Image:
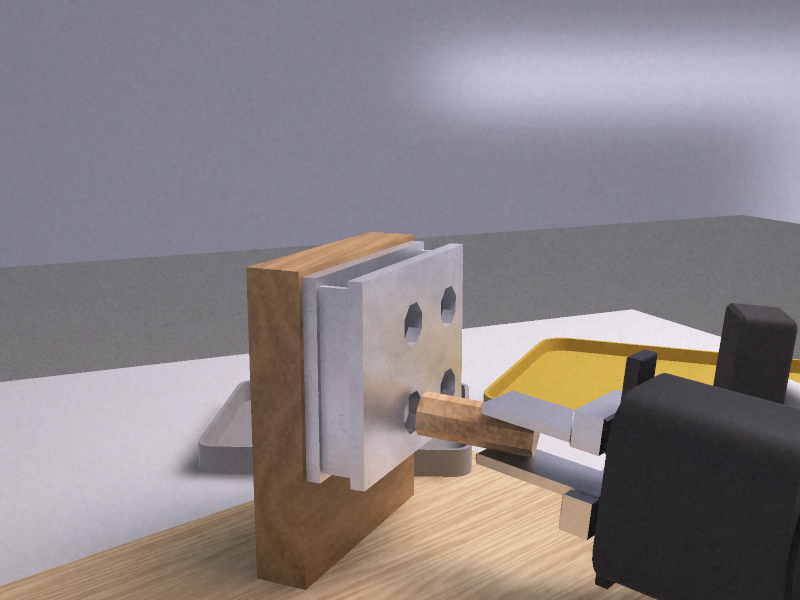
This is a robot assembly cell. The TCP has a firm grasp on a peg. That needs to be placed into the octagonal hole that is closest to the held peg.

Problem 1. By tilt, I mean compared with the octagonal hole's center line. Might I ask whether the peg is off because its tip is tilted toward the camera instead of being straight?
Yes

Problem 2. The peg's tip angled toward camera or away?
toward

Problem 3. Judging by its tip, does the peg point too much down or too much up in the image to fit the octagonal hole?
up
